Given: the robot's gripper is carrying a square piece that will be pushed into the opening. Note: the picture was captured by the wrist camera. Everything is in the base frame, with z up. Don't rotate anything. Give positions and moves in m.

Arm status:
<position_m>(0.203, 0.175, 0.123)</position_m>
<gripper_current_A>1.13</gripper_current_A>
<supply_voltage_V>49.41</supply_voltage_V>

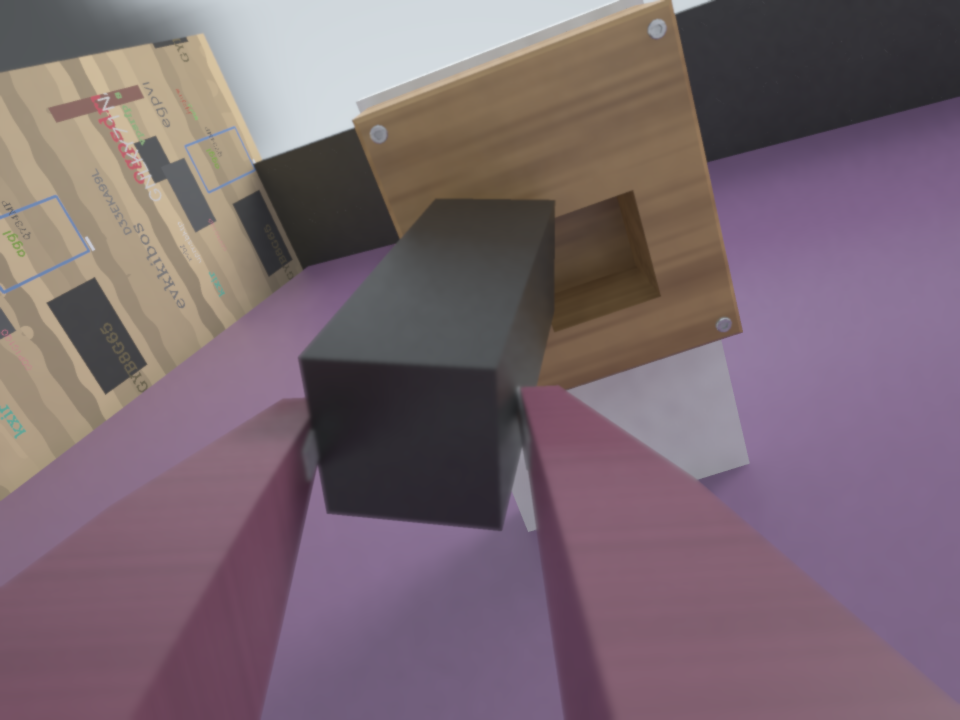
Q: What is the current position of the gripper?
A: (0.203, 0.175, 0.123)
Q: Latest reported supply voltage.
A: 49.41 V
